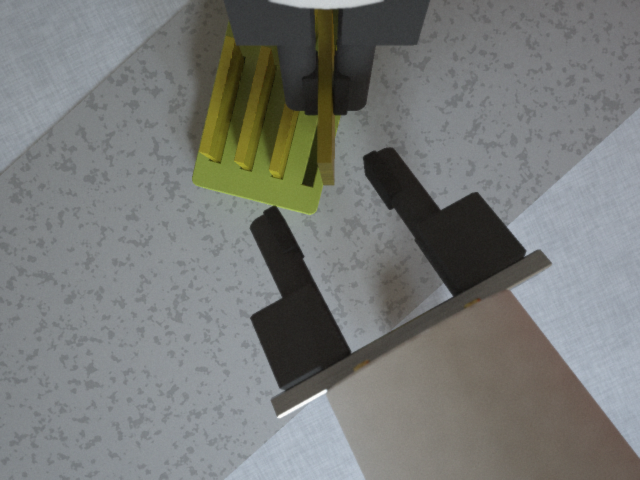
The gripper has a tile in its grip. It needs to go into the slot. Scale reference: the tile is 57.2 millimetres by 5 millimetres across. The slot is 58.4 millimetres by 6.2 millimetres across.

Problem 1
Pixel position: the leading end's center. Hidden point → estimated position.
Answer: [329, 124]
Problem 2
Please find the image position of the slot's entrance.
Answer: [320, 134]
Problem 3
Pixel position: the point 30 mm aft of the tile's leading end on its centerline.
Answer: [325, 92]
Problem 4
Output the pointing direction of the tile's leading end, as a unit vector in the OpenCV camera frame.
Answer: [0.07, 0.07, 1.00]
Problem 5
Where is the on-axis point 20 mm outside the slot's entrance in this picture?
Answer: [321, 124]
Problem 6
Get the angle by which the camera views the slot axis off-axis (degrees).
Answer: 13.3°
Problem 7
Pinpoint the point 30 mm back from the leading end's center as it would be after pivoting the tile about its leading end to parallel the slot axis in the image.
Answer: [335, 103]
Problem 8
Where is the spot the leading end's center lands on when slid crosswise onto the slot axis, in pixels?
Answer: [323, 116]
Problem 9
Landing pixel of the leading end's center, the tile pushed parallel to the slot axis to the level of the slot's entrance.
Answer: [325, 140]
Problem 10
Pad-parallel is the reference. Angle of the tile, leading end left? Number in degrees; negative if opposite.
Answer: -3.2
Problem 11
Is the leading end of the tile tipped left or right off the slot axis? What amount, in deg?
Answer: Right, 6.4°
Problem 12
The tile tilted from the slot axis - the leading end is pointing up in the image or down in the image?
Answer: Down
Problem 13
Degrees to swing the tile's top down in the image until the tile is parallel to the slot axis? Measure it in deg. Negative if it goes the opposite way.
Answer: 7.5
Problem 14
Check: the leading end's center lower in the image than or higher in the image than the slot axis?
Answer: Lower
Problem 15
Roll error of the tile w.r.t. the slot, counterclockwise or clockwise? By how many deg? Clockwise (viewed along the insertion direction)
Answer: Counterclockwise, 13.9°
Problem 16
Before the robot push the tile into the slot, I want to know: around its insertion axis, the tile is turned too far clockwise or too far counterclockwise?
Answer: Too far counterclockwise
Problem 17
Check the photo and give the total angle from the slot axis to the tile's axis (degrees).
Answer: 9.9°
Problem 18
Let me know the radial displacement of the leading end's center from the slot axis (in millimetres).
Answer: 4.5 mm
